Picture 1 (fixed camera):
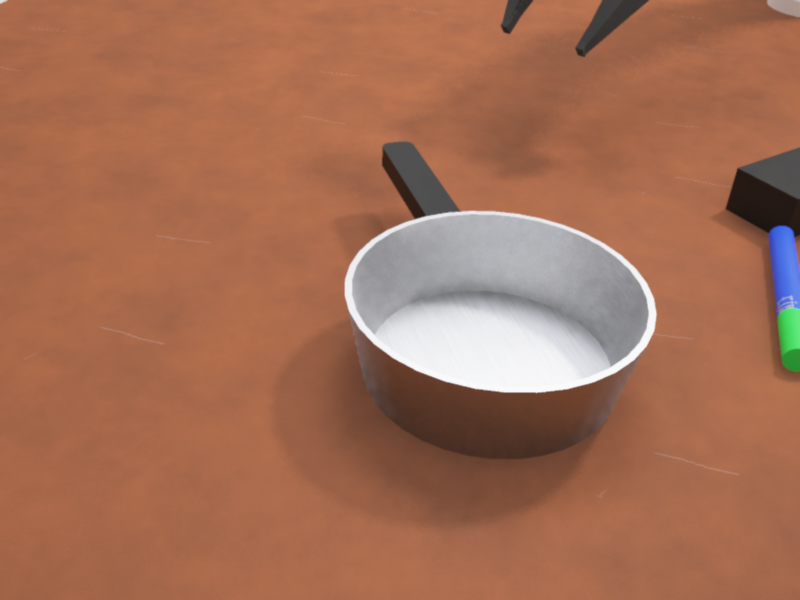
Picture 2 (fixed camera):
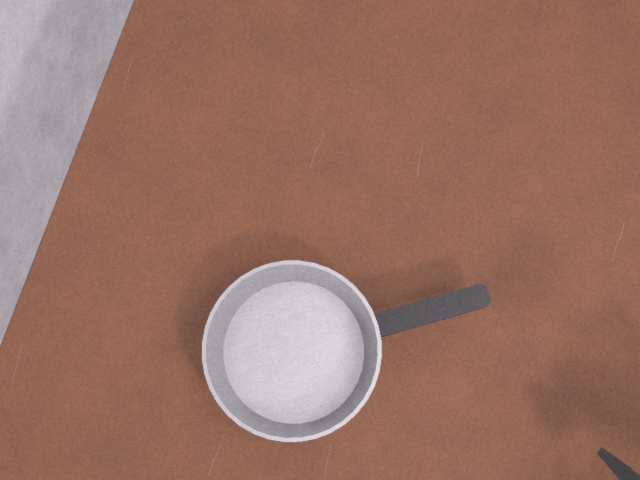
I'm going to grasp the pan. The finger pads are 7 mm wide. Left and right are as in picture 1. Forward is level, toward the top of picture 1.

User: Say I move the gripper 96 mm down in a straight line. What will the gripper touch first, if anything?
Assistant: The table
